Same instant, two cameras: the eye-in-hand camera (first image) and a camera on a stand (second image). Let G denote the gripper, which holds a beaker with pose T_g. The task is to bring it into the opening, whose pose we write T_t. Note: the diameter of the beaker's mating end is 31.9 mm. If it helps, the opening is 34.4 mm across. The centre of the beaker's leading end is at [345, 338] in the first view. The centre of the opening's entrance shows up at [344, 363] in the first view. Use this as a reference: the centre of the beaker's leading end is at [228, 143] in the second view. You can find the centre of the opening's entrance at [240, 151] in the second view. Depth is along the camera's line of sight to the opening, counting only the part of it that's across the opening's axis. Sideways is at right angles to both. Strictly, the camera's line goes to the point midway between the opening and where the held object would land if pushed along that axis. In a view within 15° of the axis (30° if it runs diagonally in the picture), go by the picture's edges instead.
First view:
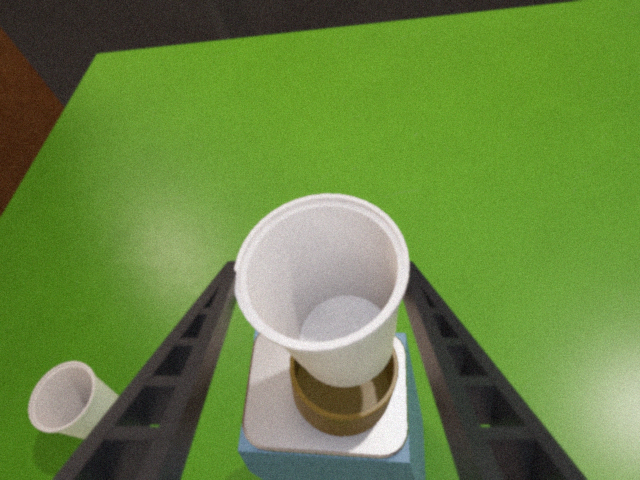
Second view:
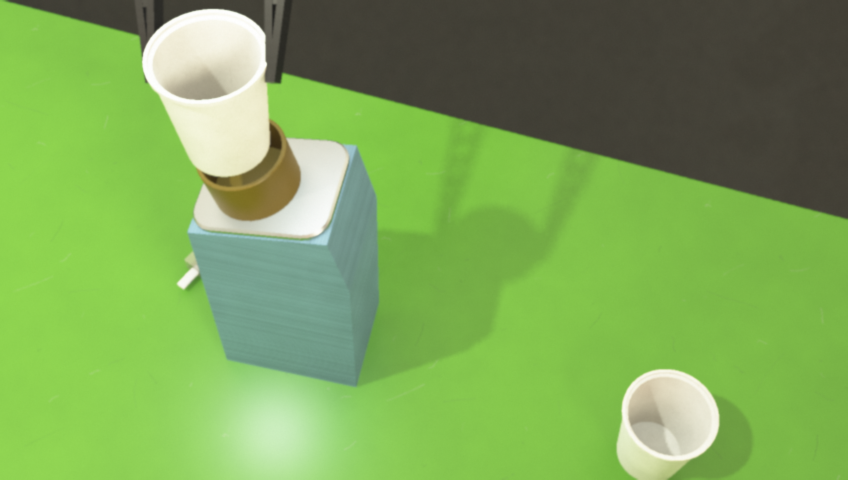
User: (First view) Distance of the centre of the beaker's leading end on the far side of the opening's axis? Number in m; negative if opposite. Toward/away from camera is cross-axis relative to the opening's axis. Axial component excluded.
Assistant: 0.004

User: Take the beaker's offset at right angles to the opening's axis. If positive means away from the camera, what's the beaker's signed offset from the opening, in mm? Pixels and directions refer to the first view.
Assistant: +4 mm

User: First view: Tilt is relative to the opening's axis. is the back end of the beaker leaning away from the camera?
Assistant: no

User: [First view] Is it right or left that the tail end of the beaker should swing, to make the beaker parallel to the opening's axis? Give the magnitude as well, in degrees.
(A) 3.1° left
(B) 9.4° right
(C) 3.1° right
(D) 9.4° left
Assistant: B

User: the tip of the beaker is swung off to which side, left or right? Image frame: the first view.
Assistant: right
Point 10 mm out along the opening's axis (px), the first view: [345, 352]
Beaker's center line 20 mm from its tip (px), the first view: [336, 313]
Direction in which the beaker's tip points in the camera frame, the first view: [0.17, 0.52, 0.83]
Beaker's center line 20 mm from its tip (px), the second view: [219, 109]
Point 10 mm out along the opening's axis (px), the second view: [232, 136]
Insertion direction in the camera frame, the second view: [0.19, 0.53, 0.83]
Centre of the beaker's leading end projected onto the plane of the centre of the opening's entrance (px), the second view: [237, 160]
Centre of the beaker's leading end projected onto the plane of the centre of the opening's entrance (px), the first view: [343, 351]

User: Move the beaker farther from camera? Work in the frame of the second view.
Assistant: Yes

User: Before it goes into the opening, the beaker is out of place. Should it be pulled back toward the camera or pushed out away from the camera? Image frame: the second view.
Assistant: Pushed out
